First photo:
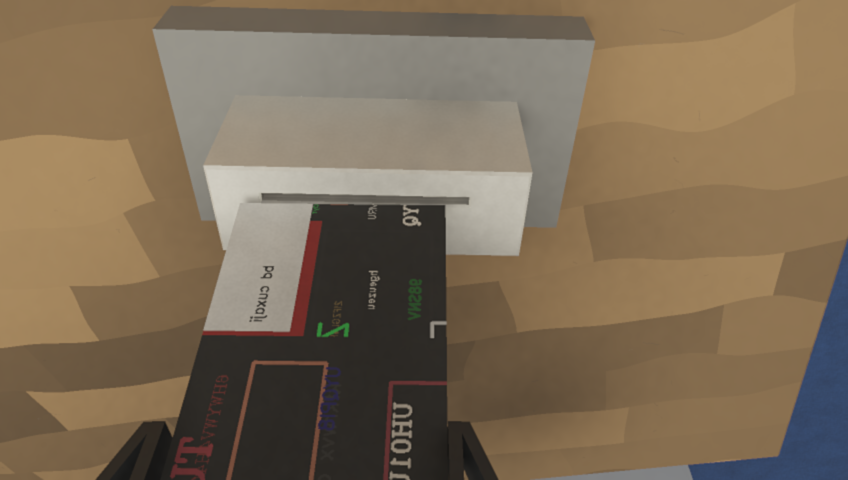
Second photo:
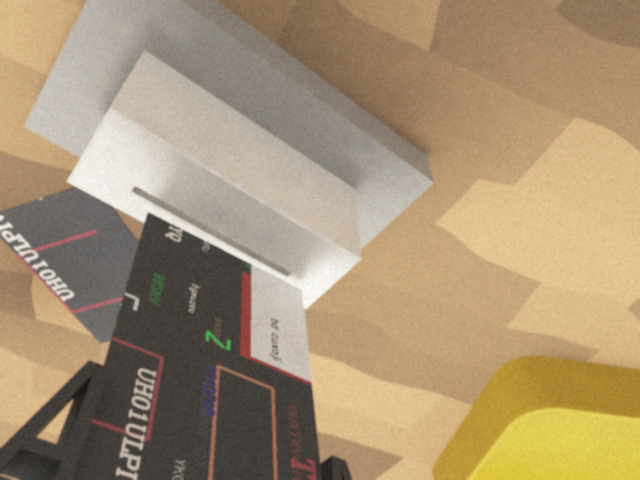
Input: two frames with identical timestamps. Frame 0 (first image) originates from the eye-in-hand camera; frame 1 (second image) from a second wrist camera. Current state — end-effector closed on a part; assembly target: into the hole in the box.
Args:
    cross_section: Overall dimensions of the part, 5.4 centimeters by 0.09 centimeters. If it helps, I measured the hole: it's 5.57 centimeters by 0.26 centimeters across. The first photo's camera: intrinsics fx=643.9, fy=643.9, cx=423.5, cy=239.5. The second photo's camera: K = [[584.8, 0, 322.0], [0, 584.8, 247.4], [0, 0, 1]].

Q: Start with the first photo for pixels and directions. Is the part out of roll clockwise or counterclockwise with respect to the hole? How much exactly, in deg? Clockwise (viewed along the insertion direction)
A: 1.5 degrees counterclockwise
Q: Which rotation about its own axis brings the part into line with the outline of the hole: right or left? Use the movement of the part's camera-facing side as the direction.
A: Right
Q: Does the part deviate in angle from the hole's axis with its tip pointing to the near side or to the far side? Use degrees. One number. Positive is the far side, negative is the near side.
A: -8.0
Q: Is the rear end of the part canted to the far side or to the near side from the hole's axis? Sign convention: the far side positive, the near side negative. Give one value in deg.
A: 8.0
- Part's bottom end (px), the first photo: [342, 204]
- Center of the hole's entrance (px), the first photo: [365, 200]
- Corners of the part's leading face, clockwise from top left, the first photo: [245, 202], [440, 204], [440, 207], [246, 204]
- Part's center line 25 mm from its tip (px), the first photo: [332, 280]
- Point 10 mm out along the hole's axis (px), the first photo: [362, 223]
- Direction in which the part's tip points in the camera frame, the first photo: [0.02, -0.75, 0.66]
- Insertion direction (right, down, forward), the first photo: [0.00, -0.65, 0.76]
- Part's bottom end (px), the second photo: [229, 253]
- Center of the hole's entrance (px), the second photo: [216, 235]
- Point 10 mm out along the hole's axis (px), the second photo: [211, 257]
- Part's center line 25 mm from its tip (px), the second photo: [225, 307]
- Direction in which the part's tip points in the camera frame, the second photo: [-0.09, -0.57, 0.81]
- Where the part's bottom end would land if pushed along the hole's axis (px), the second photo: [230, 246]
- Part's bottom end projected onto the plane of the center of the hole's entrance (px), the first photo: [344, 197]
